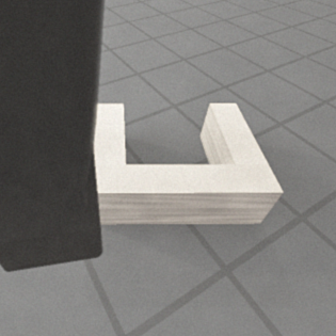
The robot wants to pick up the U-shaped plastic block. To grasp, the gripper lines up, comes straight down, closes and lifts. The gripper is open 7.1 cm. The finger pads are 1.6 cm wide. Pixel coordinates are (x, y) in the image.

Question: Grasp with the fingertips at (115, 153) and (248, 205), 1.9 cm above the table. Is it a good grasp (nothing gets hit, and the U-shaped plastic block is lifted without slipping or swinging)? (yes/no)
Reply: no
